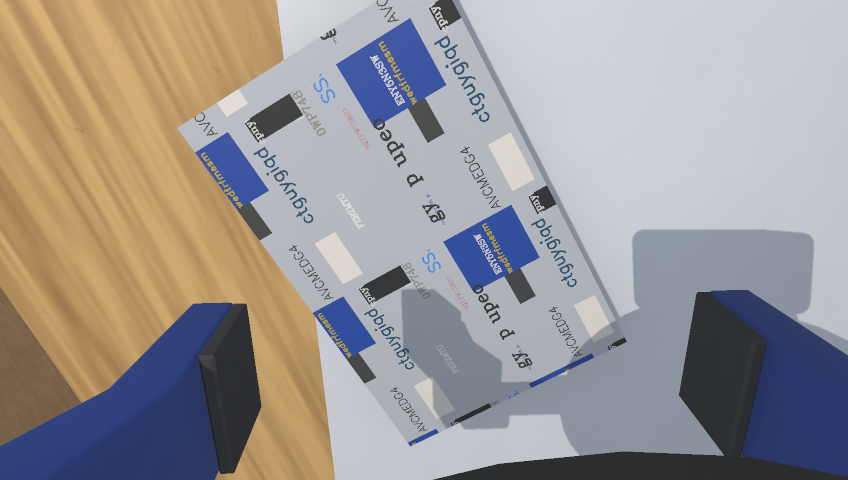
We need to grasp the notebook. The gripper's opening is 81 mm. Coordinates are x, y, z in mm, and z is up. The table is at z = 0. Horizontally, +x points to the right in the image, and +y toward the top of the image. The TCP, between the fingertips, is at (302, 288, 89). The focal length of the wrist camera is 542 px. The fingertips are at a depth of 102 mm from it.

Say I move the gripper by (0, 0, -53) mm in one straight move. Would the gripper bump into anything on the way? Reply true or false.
false

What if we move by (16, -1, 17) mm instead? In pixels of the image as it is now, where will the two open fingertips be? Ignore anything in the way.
(328, 419) and (834, 405)

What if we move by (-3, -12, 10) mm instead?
(231, 443) and (685, 430)
